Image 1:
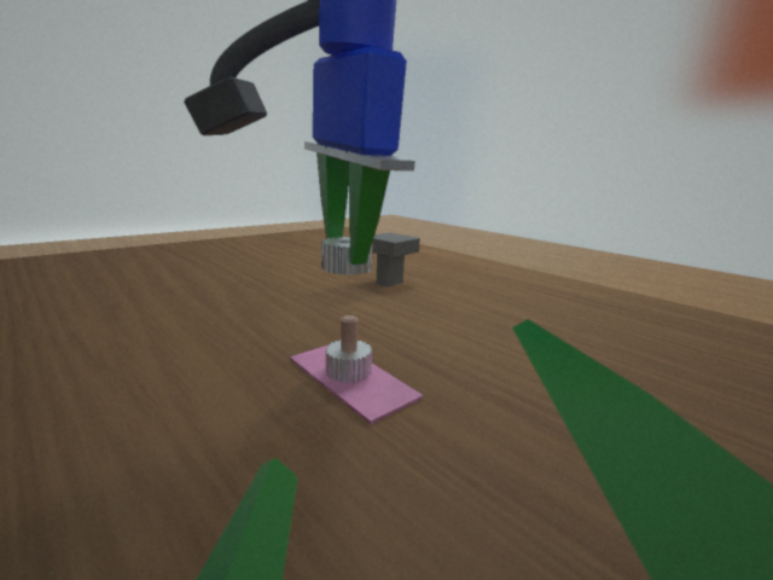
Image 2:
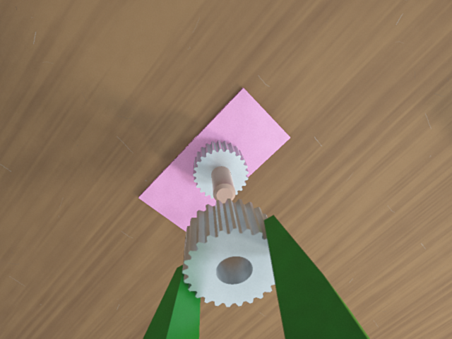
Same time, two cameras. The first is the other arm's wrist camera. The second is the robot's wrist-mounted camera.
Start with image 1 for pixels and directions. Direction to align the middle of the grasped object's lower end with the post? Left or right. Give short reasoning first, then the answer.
Leading end at (346, 268), post at (349, 317)
Gap along the axis ≈ 41.2 mm
Pushed straight on, it lands at (346, 317)
Its miss has a component of 3.1 px left
Scale that way ≈ 1.25 px/mm
Offset = 3.1 / 1.25 = 2.5 mm
=> Right
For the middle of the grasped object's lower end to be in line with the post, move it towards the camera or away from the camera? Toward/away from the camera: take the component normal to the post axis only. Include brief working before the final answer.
Image 1: leading end at (346, 268), post at (349, 317)
Image 2: leading end at (228, 235), post at (224, 195)
Let g be the gap along the axis, d the offset away from image 1's camera, and s the offset to the right in image 1
s ≈ -2.4 mm
In image 1 it looks 37.7 mm out along the axis: 0.93 g + 0.38 d = 37.7
In image 2 it looks -1.2 mm across the axis (right is positive): 1.0 d + 0.02 s = -1.2
Solving: g = 41.0 mm, d = -1.2 mm
=> Away
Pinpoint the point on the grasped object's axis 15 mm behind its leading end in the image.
(347, 249)
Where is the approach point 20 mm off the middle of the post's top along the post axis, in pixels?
(349, 293)
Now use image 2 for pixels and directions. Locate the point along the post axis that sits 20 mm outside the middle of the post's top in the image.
(227, 213)
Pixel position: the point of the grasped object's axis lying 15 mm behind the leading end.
(232, 259)
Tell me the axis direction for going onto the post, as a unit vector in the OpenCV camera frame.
[-0.09, -0.40, 0.91]
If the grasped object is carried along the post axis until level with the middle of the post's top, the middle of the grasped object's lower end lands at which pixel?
(221, 192)
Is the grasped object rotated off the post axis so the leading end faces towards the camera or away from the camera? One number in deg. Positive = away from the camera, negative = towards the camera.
-1
